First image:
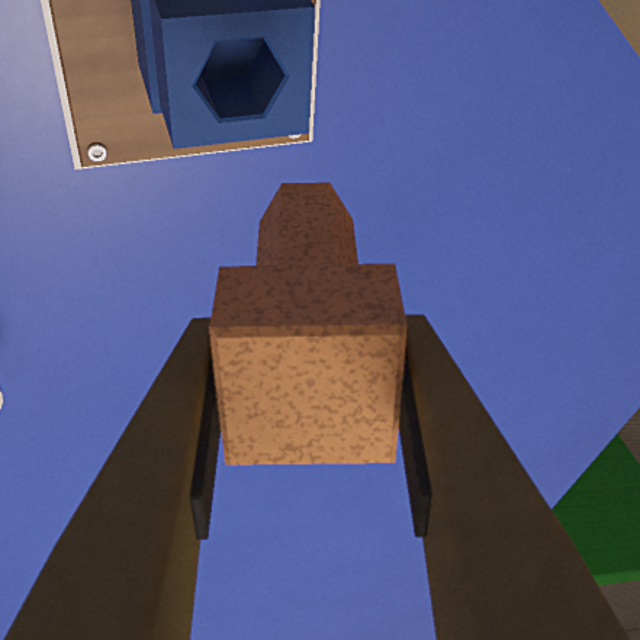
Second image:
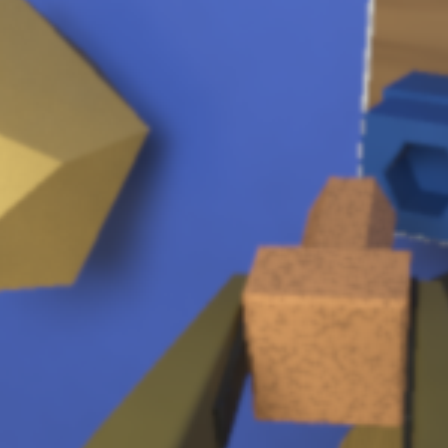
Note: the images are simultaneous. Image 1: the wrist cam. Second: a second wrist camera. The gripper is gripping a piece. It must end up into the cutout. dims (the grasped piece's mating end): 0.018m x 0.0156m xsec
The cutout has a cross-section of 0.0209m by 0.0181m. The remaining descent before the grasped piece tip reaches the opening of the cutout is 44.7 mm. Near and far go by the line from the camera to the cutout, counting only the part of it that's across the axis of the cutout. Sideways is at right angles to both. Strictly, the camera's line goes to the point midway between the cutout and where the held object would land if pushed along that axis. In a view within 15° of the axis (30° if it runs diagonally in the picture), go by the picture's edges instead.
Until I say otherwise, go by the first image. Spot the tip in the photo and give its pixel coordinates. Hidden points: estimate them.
(306, 217)
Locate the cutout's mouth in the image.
(241, 81)
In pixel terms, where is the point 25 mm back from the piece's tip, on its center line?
(307, 289)
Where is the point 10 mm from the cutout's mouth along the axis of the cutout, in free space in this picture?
(251, 102)
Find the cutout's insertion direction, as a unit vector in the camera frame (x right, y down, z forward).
[-0.27, -0.70, 0.67]
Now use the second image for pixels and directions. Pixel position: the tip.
(352, 209)
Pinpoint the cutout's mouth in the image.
(421, 181)
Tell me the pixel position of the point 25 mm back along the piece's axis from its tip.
(342, 272)
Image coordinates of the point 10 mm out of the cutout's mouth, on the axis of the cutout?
(410, 192)
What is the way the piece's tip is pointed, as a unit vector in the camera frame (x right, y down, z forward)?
[0.06, -0.53, 0.84]
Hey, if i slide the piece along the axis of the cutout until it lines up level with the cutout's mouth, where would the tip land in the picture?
(414, 155)
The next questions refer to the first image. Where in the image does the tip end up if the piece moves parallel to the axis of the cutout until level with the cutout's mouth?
(252, 105)
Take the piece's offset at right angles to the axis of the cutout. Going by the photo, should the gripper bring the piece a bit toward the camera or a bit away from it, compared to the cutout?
A bit toward the camera, 6.7 mm.
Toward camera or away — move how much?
6.7 mm toward the camera.
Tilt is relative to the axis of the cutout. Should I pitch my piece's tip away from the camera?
No.
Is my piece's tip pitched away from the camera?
Yes.
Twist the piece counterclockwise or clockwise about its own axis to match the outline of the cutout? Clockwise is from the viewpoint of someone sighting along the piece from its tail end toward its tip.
Clockwise
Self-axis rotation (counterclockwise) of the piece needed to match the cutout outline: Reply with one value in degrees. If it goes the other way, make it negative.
-2
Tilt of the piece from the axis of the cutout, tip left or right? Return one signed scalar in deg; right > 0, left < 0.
11
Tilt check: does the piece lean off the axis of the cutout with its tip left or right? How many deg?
11° right
